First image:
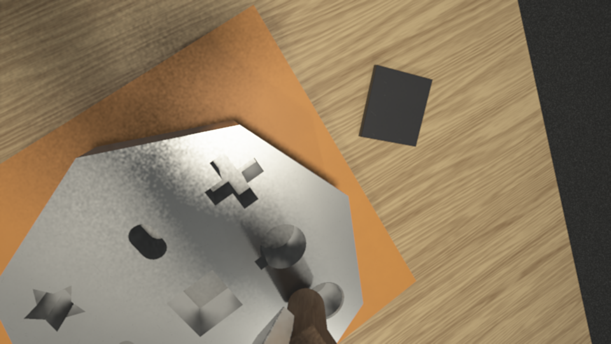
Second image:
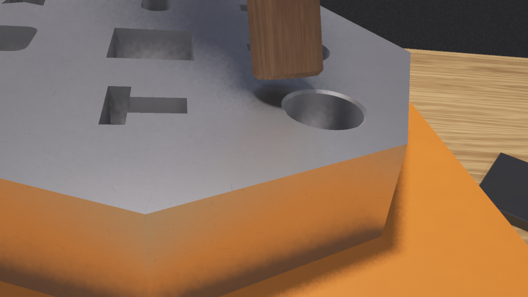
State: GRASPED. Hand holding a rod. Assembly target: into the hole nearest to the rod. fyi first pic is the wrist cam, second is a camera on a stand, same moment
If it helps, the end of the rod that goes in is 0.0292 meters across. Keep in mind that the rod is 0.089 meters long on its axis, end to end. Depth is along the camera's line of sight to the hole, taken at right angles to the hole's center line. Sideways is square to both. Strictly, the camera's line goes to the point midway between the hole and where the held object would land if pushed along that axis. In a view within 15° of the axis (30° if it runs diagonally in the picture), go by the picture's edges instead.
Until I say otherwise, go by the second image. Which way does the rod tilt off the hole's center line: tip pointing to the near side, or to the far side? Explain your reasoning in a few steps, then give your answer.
If it were straight, the rod would be seen about 66° from end-on
It's seen about 87° from end-on
Its rear end leans 87 - 66 = 21° to the far side, so its tip points to the near side
Answer: near side
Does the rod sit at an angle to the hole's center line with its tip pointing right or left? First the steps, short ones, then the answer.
Tip at [288, 76]
20 mm back along its center line: [284, 27]
If it were straight, that would be at [294, 30]
The difference has a component of 10.5 px left
At about 2.5 px/mm, that's 10.5 / 2.5 = 4.2 mm
Its rear end leans asin(4.2 / 20) = 12° that way, so its tip points right
Answer: right
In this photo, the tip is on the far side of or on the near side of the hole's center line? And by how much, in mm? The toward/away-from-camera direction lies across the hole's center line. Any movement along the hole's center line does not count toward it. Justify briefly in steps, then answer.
The second image: tip at [288, 76], hole at [324, 108]
The first image: tip at [306, 306], hole at [324, 301]
Let g be the gap along the axis, d the offset away from the second image's camera, and s the offset to the right in the second image
s ≈ -16.6 mm
In the second image it looks 10.3 mm out along the axis: 0.9 g + 0.44 d + 0.02 s = 10.3
In the first image it looks -4.9 mm out along the axis: 0.63 g - 0.76 d + 0.15 s = -4.9
Solving: g = 7.3 mm, d = 9.2 mm
Answer: 9.2 mm to the far side
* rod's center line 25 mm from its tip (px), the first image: [305, 318]
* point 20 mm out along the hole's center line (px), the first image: [333, 316]
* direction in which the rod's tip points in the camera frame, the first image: [0.01, 0.03, 1.00]
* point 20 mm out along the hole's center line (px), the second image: [332, 62]
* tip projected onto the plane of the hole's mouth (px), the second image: [286, 92]
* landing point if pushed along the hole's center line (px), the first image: [303, 300]
